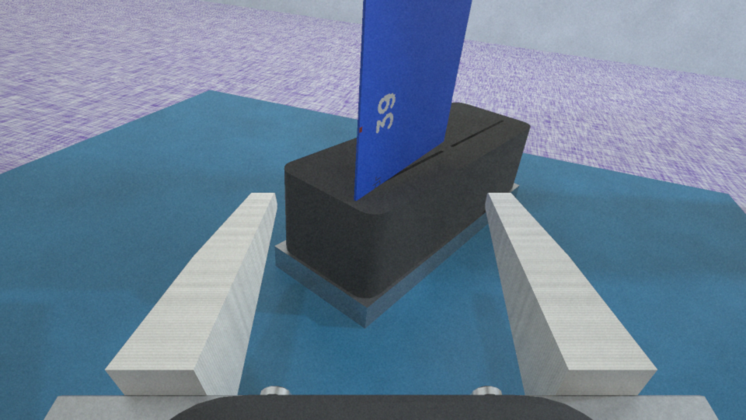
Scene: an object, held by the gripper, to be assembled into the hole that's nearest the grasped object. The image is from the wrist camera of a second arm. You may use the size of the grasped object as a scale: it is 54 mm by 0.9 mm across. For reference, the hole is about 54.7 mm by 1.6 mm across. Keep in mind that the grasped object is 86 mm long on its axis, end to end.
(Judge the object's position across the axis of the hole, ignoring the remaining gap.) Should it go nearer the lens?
No
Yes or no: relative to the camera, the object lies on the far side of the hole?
No
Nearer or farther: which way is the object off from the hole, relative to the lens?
Nearer
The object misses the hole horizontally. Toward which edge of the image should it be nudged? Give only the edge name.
right
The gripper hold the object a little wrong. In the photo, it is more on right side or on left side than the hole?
Left side
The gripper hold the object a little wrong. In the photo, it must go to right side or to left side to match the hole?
Right side
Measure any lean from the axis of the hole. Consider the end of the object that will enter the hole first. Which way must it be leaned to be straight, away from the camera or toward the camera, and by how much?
Toward the camera, 9.2°
